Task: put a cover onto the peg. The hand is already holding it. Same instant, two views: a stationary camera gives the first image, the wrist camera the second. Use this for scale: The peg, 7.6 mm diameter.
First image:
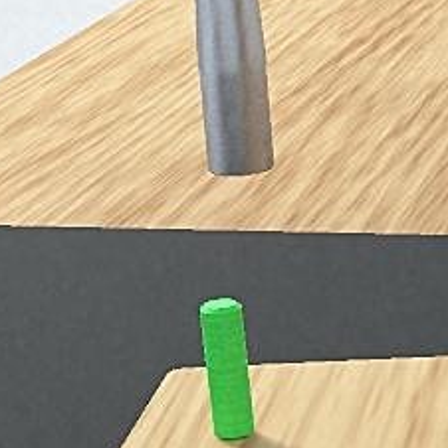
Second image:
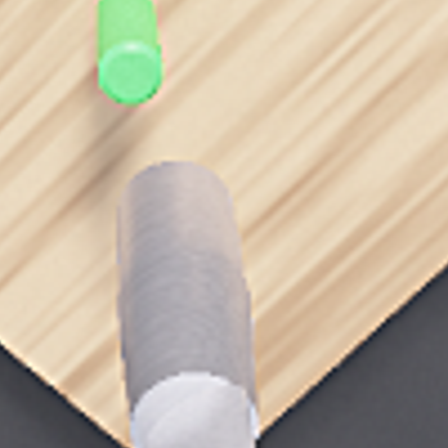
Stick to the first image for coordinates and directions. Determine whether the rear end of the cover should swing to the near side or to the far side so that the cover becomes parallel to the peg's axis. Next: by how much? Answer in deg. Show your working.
If it were straight, the cover would be seen about 77° from end-on
It's seen about 74° from end-on
Its rear end leans 77 - 74 = 3° to the near side, so its leading end points to the far side
So: Far side, 3 degrees
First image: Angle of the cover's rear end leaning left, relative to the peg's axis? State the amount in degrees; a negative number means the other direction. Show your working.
Leading end at (241, 167)
20 mm back along its center line: (231, 58)
If it were straight, that would be at (229, 57)
The difference has a component of 2.0 px right
At about 5.74 px/mm, that's 2.0 / 5.74 = 0.3 mm
Its rear end leans asin(0.3 / 20) = 1° that way, so its leading end points left
So: -1
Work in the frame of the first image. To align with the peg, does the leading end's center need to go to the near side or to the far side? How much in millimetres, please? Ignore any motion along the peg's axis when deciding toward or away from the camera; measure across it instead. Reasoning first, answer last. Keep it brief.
The first image: leading end at (241, 167), peg at (220, 303)
The second image: leading end at (175, 212), peg at (131, 75)
Let g be the gap along the axis, d the offset away from the first image's camera, and s the offset to the right in the first image
s ≈ 6.4 mm
In the first image it looks 23.8 mm out along the axis: 0.96 g + 0.27 d = 23.8
In the second image it looks 14.1 mm out along the axis: 0.31 g - 0.75 d + 0.58 s = 14.1
Solving: g = 25.7 mm, d = -3.2 mm
So: Far side, 3.2 mm
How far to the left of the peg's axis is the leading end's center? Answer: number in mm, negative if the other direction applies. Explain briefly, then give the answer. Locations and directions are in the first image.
Leading end at (241, 167), peg at (220, 303)
Gap along the axis ≈ 25.6 mm
Pushed straight on, it lands at (255, 304)
Its miss has a component of 35.4 px right
Scale that way ≈ 5.54 px/mm
Offset = 35.4 / 5.54 = 6.4 mm
So: -6.4
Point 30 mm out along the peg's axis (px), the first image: (202, 143)
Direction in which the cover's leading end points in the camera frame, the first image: [0.04, 0.93, 0.37]
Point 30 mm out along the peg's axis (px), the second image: (140, 172)
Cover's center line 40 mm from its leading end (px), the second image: (194, 434)
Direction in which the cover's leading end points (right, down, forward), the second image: [-0.02, -0.39, 0.92]
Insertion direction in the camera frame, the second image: [-0.04, -0.34, 0.94]
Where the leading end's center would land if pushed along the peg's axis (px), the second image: (163, 125)
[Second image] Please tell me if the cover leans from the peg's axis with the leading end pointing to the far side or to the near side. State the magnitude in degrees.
Near side, 3 degrees
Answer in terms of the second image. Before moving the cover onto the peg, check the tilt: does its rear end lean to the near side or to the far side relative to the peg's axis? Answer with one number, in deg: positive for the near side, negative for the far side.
-3
